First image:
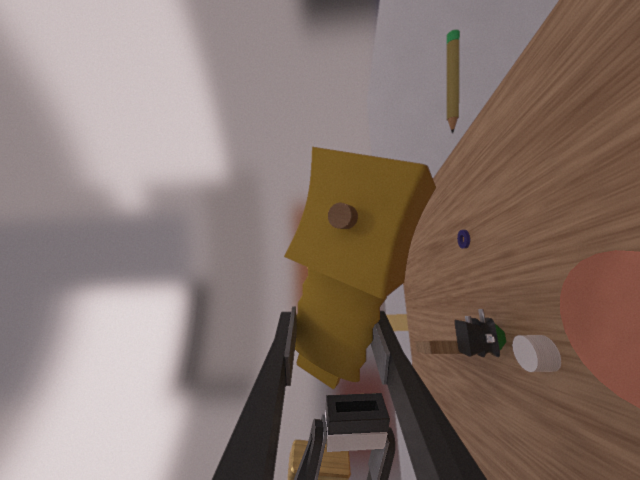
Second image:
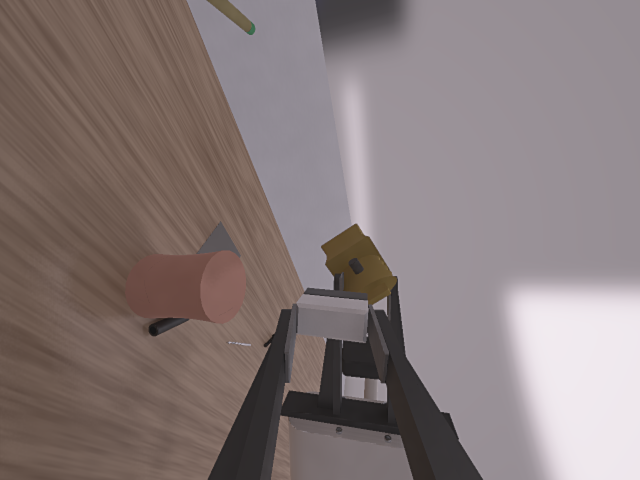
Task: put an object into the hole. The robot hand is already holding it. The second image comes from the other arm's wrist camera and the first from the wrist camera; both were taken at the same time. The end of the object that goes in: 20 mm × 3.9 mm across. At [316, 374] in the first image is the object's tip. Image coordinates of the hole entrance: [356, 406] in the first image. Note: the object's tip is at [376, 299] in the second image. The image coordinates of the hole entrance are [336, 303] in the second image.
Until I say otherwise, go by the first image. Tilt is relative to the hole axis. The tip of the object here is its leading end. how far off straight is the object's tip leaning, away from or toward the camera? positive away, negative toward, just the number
-14°
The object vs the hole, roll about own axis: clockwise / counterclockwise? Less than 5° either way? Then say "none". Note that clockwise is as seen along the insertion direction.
Clockwise
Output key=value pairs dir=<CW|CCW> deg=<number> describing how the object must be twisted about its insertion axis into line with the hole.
dir=CCW deg=36
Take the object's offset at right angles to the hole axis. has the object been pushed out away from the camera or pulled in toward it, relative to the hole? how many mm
pulled in toward the camera, 10.2 mm
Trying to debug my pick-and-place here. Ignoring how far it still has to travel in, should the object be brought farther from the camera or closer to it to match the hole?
Farther
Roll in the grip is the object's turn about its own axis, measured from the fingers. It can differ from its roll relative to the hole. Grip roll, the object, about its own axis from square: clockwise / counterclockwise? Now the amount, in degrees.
Clockwise, 31°
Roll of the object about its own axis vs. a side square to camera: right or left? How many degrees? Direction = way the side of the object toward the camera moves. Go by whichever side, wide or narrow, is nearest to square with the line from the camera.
Left, 20°
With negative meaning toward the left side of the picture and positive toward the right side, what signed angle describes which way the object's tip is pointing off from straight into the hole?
-12°
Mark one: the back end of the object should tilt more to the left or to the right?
left
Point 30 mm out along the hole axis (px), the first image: [362, 360]
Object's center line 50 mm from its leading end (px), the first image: [348, 267]
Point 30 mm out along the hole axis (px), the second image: [341, 286]
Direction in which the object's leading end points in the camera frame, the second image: [0.08, 0.30, -0.95]
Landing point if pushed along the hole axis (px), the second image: [379, 319]
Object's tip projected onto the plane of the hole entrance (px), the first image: [314, 420]
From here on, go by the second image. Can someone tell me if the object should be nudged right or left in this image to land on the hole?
It should be nudged left.
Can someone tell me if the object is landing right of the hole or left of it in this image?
It's landing right of it.
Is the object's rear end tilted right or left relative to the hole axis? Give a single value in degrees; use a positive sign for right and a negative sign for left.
-14
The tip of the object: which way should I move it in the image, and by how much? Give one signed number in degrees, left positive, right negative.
14°
